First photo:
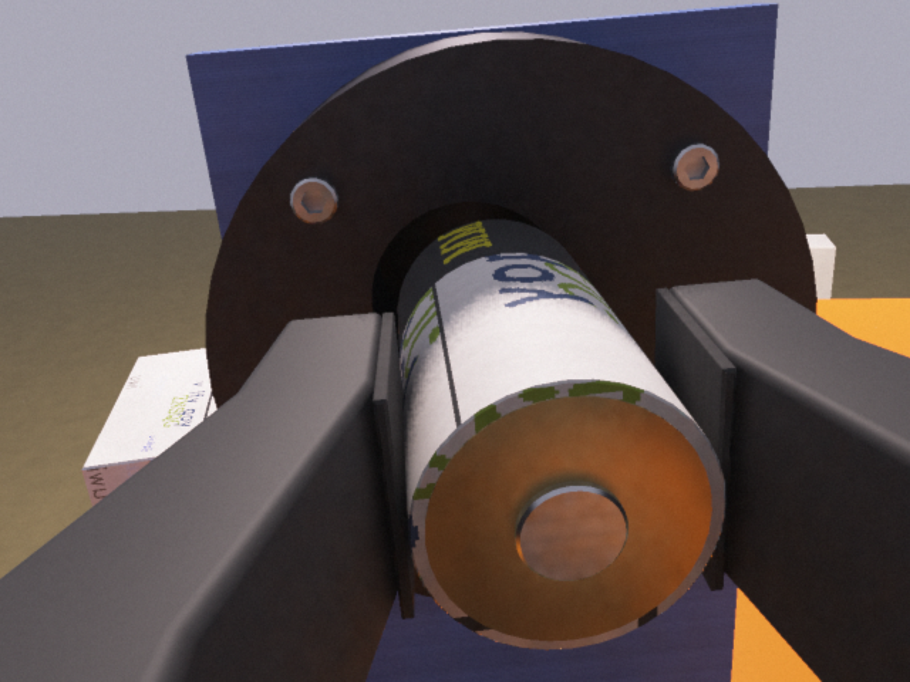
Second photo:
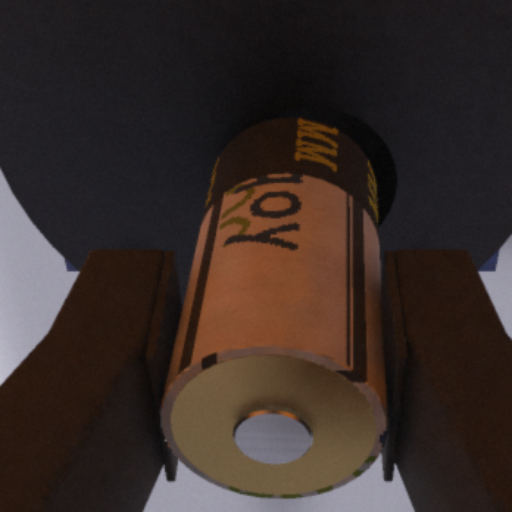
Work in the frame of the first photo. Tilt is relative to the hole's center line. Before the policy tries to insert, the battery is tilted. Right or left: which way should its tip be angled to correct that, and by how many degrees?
Right, 2 degrees

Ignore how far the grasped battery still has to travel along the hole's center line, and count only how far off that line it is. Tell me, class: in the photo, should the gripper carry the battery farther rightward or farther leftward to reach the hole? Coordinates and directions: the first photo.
It should carry it farther leftward.

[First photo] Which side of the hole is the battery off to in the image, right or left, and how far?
Right, 2.7 mm

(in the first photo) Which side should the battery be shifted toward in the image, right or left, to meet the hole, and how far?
Left, 2.7 mm

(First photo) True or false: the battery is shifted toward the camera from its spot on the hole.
False

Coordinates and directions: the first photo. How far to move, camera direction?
1.3 mm toward the camera.

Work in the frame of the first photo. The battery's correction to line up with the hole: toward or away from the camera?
Toward
